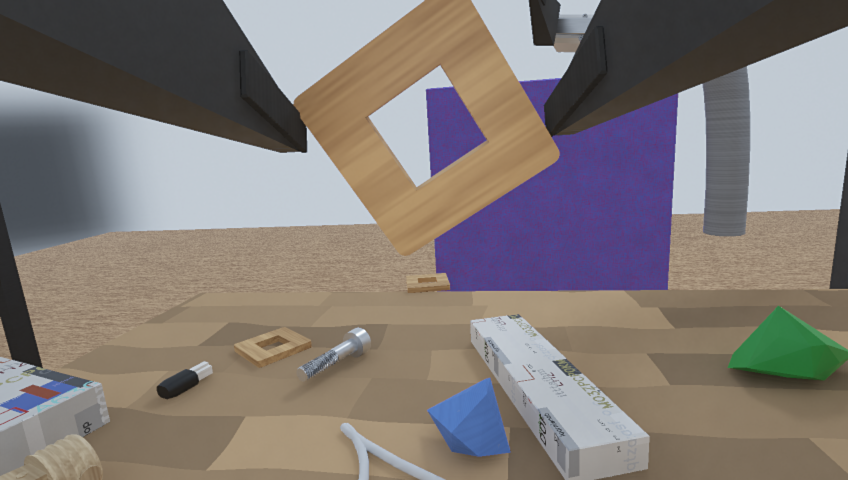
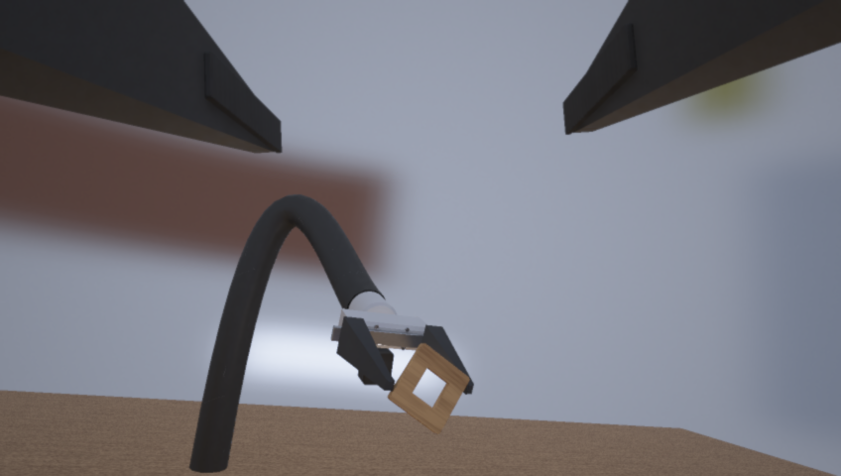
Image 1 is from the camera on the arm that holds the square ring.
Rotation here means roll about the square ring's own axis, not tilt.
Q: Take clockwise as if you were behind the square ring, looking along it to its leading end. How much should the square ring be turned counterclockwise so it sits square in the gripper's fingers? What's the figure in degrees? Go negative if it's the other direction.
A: -30

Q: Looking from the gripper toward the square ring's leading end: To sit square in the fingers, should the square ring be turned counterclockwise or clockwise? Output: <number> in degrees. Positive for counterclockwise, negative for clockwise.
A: -30

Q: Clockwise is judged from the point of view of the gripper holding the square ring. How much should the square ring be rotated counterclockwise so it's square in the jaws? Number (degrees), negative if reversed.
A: -30
